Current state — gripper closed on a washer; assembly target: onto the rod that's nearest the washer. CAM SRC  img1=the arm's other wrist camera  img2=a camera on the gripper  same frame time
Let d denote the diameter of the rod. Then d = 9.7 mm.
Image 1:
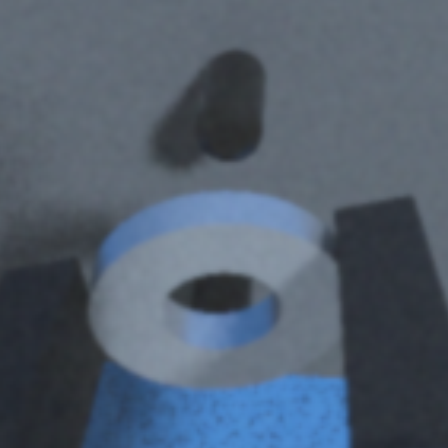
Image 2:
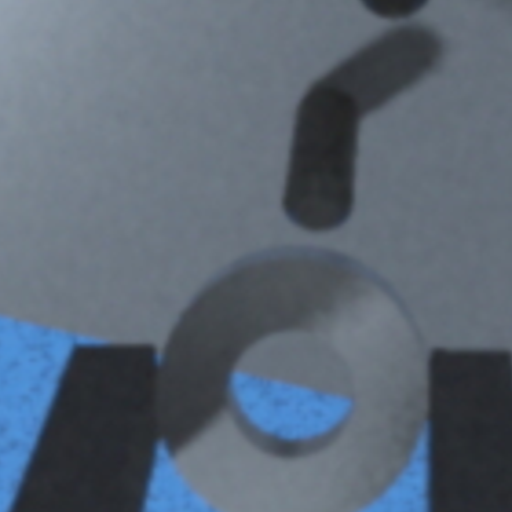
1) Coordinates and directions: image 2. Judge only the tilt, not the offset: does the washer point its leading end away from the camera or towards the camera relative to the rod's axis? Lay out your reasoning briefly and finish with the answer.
If it were straight, the washer would be seen about 43° from end-on
It's seen about 22° from end-on
Its tail end leans 43 - 22 = 21° towards the camera, so its leading end points away from the camera
Answer: Away
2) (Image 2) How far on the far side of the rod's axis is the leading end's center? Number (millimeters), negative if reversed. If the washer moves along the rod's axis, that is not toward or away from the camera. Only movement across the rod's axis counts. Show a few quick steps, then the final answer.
Image 2: leading end at (295, 376), rod at (316, 212)
Image 1: leading end at (219, 277), rod at (228, 137)
Let g be the gap along the axis, d the offset away from image 2's camera, and s the offset to the right in image 2
s ≈ -0.3 mm
In image 2 it looks 17.7 mm out along the axis: 0.61 g + 0.79 d = 17.7
In image 1 it looks 16.1 mm out along the axis: 0.41 g - 0.88 d + 0.23 s = 16.1
Solving: g = 32.9 mm, d = -3.0 mm
Answer: -3.0
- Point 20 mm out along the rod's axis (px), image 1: (219, 203)
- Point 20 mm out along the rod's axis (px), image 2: (305, 317)
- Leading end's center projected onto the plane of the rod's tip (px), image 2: (316, 193)
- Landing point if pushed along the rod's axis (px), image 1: (233, 156)
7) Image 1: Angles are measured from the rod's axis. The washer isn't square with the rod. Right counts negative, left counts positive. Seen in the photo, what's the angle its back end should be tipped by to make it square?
7°
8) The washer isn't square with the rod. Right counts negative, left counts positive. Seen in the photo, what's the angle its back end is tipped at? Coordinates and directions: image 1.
-7°
